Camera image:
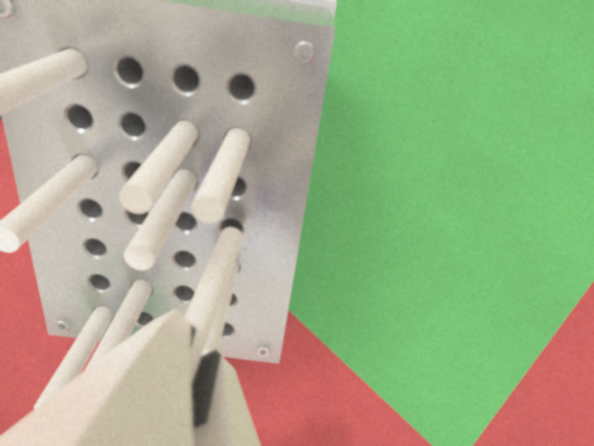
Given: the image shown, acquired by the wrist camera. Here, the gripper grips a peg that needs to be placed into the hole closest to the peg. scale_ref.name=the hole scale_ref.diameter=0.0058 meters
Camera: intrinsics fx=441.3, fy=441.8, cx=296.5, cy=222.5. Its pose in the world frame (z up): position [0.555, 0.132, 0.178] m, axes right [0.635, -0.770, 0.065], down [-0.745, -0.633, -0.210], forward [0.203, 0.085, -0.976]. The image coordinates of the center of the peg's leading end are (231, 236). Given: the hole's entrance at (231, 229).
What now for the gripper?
Swing the peg's tail end 3 degrees right and 3 degrees to the near side, pivoting on its tip. Move the peg 0.7 mm left and 1.8 mm to the far side. Then slide it straight in.
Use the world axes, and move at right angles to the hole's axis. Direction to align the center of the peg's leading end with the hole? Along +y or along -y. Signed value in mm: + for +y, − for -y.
0.2
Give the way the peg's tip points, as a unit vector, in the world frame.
[0.63, 0.33, -0.70]
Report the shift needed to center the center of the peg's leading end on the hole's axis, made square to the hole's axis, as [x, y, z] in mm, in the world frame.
[-1.6, 0.2, -1.1]
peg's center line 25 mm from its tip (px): (204, 306)
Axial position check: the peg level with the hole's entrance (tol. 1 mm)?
no
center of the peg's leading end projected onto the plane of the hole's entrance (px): (235, 224)
